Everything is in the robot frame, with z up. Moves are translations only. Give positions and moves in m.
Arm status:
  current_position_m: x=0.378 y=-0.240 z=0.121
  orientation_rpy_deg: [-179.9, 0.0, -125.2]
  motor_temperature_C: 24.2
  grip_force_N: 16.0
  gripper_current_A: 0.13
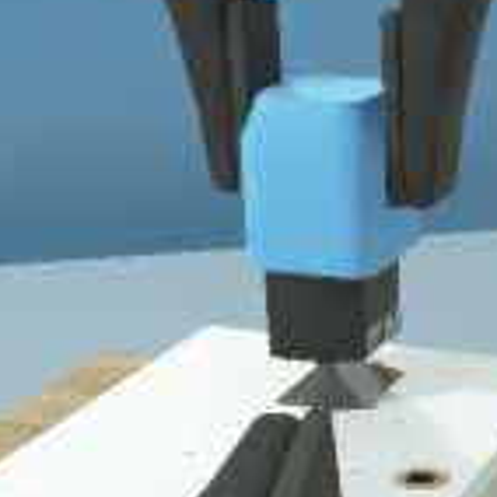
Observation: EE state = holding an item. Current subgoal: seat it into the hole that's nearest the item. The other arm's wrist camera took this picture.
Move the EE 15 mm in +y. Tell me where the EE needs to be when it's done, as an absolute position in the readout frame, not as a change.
x=0.378 y=-0.225 z=0.121
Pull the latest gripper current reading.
0.13 A
